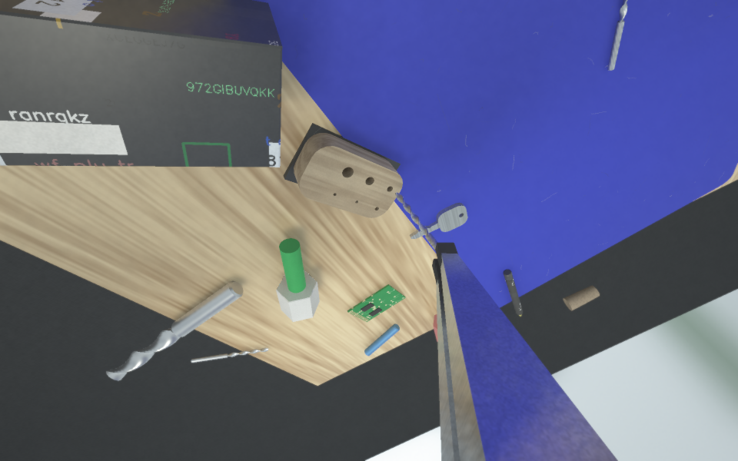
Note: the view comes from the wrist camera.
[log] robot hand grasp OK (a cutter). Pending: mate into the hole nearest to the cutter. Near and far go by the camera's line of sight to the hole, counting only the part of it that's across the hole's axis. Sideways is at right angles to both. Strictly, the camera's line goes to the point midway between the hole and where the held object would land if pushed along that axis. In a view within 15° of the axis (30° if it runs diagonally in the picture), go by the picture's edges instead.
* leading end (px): (397, 193)
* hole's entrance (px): (389, 189)
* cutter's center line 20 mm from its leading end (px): (414, 216)
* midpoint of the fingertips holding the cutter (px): (442, 254)
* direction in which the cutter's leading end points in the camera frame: [-0.43, -0.68, 0.60]
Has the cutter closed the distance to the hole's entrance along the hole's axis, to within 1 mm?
no
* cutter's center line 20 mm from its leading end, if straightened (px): (411, 213)
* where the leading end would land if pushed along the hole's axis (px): (393, 188)
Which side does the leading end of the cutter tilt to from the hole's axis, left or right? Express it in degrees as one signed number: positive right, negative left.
0
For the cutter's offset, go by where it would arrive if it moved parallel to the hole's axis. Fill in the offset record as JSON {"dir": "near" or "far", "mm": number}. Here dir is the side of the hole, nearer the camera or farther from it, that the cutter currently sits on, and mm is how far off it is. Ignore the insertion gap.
{"dir": "far", "mm": 1.2}
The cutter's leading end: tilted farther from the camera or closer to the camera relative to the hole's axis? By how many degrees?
10 degrees closer
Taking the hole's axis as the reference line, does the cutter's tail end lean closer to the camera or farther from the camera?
farther
